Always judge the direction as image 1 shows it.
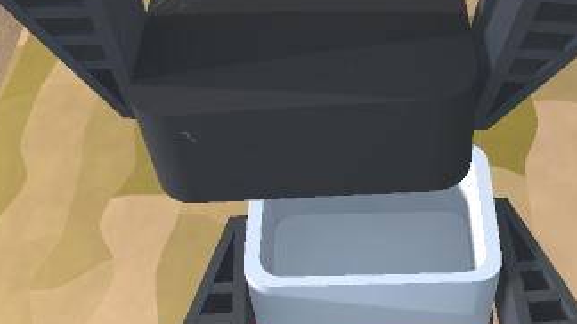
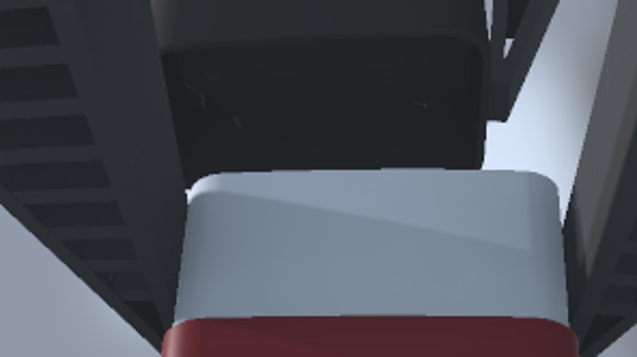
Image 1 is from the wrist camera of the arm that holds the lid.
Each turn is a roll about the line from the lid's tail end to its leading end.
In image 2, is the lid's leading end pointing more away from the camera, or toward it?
Toward
